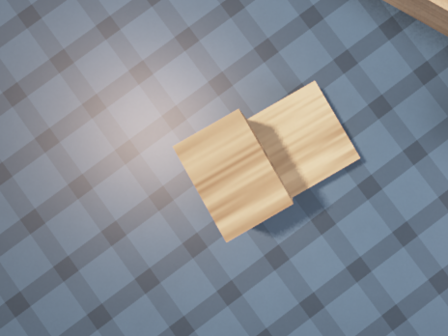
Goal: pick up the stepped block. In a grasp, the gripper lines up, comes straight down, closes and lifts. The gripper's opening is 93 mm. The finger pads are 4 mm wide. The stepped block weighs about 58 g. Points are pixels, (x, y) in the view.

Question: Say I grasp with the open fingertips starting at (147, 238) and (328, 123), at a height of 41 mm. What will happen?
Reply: It's held firmly, and lifts cleanly.
